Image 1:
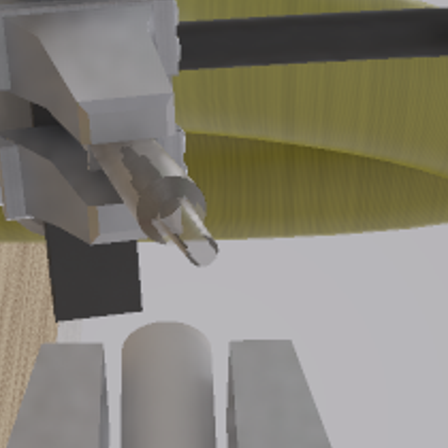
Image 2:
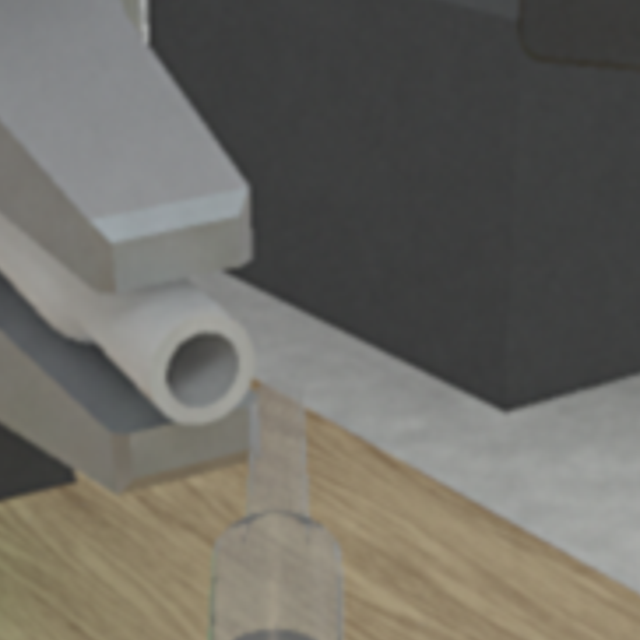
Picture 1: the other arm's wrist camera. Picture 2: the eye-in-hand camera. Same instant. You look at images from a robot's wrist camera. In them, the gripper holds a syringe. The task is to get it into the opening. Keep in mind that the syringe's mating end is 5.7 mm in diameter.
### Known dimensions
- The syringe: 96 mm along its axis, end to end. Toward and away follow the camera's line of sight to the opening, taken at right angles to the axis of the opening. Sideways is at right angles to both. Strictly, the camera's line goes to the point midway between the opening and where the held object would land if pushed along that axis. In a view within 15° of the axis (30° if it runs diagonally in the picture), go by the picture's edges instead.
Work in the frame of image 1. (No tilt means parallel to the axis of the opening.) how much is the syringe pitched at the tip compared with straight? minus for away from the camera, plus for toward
+26°

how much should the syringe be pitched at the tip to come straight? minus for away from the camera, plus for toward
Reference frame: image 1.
-26°

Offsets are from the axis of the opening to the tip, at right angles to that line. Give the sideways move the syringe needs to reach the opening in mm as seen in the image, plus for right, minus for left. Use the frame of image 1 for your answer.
-5 mm

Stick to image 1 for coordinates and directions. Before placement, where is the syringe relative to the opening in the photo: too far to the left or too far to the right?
It's too far to the right.

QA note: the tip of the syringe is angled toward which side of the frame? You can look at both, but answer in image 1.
Right

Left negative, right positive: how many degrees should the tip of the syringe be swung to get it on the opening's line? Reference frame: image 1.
-11°
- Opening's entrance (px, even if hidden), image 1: [166, 352]
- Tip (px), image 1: [202, 251]
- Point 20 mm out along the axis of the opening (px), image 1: [164, 248]
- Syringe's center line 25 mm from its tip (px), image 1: [169, 207]
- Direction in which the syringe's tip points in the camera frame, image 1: [0.21, 0.41, -0.89]
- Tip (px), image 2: [278, 399]
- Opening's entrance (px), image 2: [202, 370]
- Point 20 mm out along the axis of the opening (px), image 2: [285, 451]
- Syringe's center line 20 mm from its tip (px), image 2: [276, 540]
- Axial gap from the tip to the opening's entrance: 20 mm
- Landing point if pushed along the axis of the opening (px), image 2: [196, 321]
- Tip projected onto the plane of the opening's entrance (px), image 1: [207, 353]

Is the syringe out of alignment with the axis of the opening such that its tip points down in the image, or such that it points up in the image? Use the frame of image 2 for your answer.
Up

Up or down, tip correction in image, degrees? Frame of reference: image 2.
Down 27°
